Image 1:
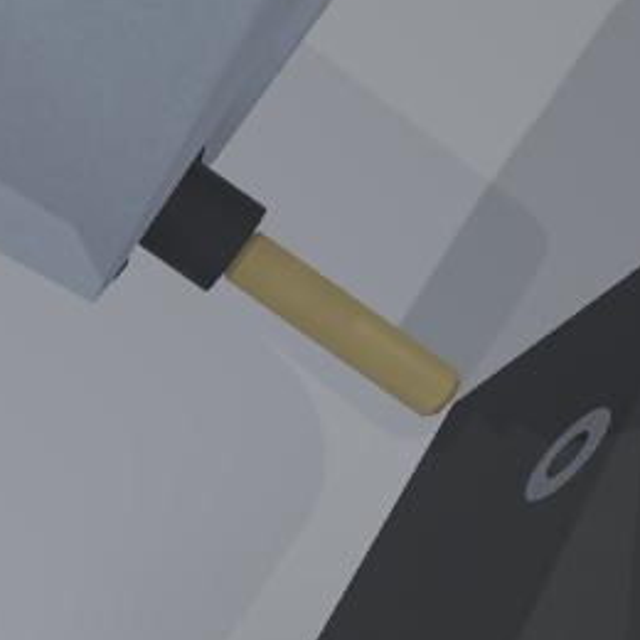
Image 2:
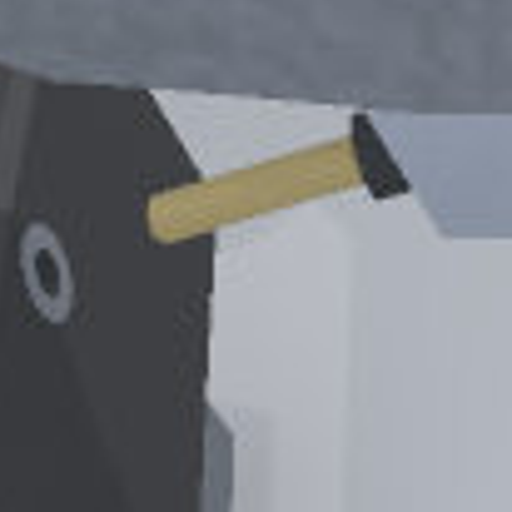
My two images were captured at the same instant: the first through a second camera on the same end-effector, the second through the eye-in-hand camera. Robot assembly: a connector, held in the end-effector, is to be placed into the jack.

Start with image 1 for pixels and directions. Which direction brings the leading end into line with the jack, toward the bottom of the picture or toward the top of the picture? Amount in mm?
1.8 mm up
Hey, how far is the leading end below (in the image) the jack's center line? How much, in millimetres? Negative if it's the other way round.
1.8
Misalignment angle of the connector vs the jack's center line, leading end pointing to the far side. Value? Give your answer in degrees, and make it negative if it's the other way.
3
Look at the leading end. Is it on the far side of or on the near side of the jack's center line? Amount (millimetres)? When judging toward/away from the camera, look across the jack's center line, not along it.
1.7 mm to the near side
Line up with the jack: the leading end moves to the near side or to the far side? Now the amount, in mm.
1.7 mm to the far side
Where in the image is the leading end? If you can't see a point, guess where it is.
(446, 398)
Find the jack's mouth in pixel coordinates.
(567, 454)
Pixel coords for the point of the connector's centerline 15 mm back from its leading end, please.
(270, 275)
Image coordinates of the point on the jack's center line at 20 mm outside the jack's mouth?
(337, 285)
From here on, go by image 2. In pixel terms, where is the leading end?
(153, 222)
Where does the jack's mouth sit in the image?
(47, 273)
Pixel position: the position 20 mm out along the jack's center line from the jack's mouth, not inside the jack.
(277, 215)
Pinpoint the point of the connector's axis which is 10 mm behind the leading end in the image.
(268, 186)
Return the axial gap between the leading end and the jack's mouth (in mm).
9.4
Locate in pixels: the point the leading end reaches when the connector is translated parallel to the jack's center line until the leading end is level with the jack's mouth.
(50, 249)
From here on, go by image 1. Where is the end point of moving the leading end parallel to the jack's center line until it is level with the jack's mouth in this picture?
(555, 478)
